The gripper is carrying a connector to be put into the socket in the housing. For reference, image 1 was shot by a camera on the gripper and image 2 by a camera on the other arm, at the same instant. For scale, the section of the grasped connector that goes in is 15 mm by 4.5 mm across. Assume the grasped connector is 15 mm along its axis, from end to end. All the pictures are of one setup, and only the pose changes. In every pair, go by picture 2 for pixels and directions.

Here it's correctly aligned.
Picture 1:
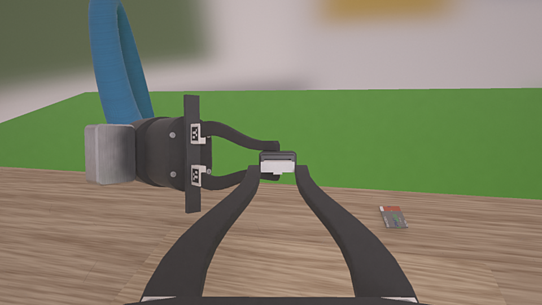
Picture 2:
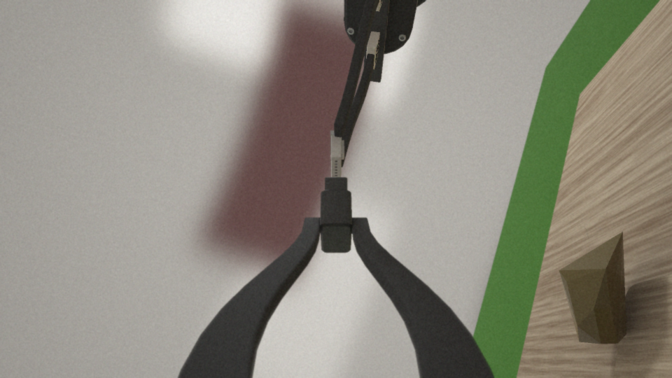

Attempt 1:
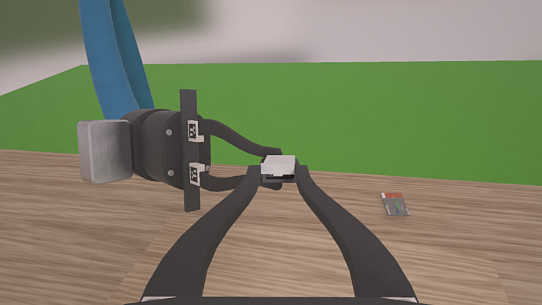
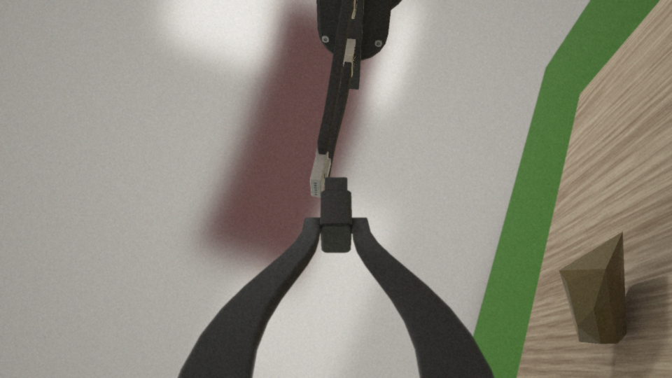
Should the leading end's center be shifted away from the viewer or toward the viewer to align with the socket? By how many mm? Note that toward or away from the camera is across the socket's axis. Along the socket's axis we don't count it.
Toward, 0.9 mm
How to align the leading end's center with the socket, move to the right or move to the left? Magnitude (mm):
Right, 8.8 mm
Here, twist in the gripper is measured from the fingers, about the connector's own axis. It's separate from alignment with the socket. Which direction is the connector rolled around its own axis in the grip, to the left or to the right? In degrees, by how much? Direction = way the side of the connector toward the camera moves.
Right, 2°
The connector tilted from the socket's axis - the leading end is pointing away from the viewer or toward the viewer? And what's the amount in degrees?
Away, 8°
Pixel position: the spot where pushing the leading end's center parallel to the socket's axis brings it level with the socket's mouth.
[315, 191]
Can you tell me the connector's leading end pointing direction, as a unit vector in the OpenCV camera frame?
[-0.18, 0.86, -0.48]

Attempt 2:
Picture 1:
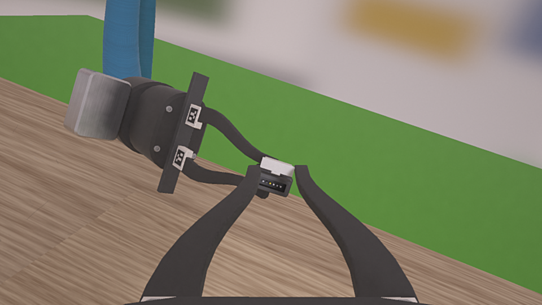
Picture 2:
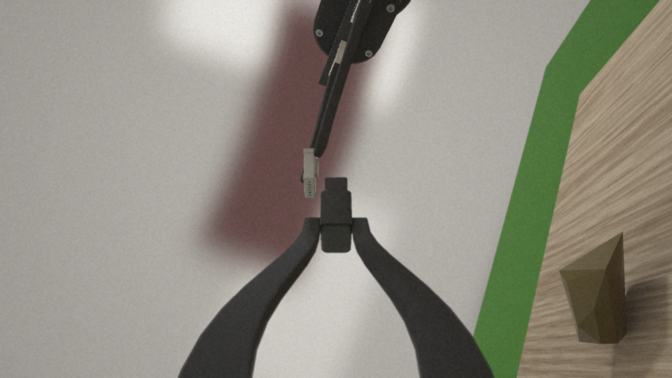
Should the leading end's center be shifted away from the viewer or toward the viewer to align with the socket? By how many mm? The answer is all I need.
Away, 0.2 mm
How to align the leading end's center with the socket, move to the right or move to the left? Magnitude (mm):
Right, 11.3 mm
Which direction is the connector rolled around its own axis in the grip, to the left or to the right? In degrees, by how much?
Left, 18°
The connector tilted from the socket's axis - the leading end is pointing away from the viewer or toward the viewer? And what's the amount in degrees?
Away, 3°
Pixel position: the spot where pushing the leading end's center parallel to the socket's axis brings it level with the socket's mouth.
[309, 189]
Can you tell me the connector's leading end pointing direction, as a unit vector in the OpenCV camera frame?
[0.03, 0.83, -0.55]

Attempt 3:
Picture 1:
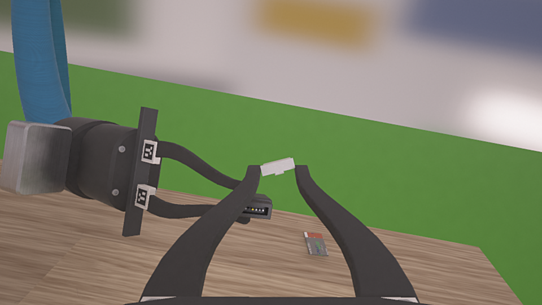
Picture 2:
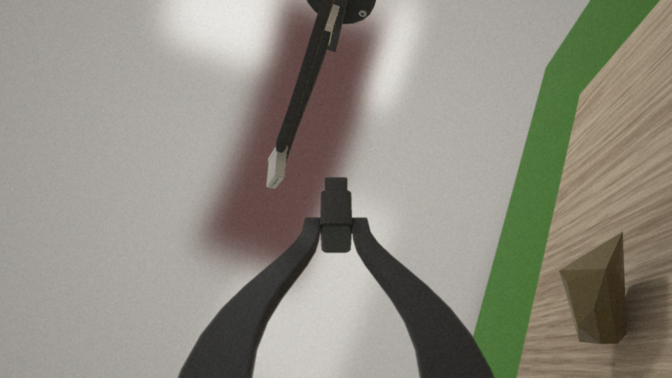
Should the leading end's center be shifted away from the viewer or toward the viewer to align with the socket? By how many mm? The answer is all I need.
Toward, 9.1 mm
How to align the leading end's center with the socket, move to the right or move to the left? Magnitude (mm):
Right, 26.9 mm
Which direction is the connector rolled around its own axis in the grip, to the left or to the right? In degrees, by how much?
Right, 14°
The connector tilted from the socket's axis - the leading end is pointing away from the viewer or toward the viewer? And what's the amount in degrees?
Away, 14°
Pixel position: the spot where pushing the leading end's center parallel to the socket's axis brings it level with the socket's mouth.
[273, 199]
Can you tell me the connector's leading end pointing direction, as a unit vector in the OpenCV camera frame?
[-0.03, 0.93, -0.38]

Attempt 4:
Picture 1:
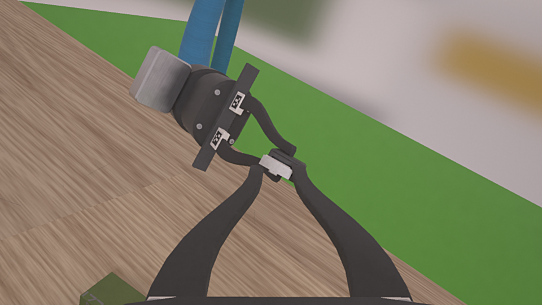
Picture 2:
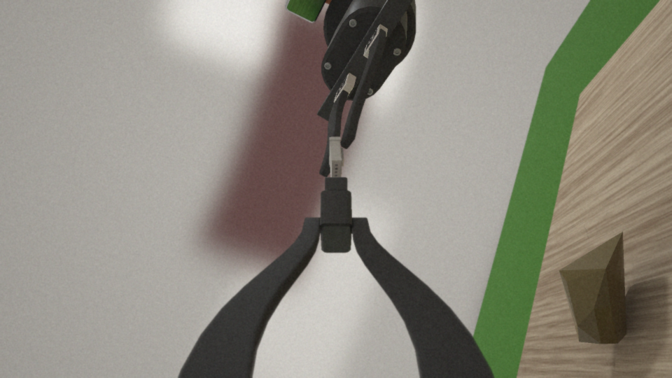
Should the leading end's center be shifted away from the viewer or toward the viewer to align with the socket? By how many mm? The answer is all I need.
Away, 2.5 mm
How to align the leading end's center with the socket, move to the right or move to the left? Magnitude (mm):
Left, 0.1 mm
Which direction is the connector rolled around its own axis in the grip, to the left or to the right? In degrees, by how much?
Left, 29°
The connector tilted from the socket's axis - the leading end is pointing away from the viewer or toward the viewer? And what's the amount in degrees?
Toward, 9°
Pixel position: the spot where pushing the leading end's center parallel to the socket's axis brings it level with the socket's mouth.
[336, 187]
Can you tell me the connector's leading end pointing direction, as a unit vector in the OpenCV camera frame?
[0.05, 0.70, -0.71]

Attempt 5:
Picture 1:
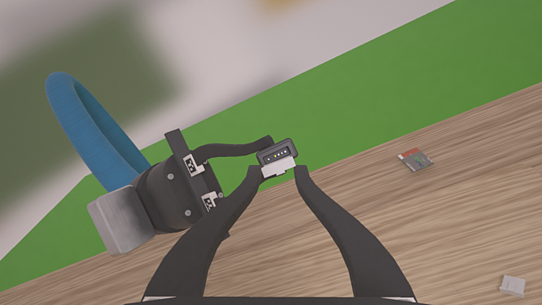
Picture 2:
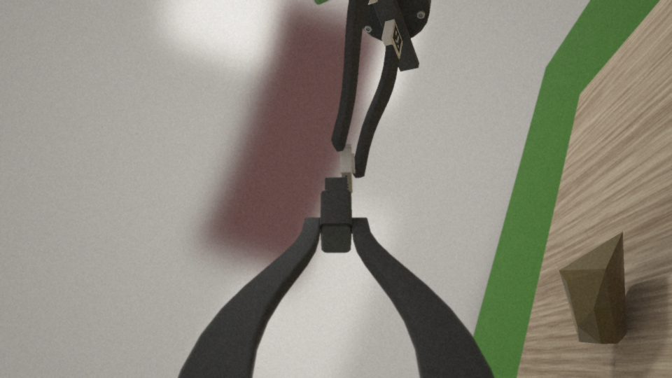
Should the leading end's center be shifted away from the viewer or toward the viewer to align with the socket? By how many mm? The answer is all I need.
Away, 1.3 mm
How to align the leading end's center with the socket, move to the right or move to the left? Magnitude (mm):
Left, 4.6 mm
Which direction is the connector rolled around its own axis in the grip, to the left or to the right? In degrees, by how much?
Right, 21°
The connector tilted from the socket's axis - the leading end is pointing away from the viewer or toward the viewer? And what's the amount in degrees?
0°
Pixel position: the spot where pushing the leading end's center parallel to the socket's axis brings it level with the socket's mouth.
[346, 189]
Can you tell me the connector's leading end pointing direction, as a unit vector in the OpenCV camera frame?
[0.00, 0.80, -0.59]
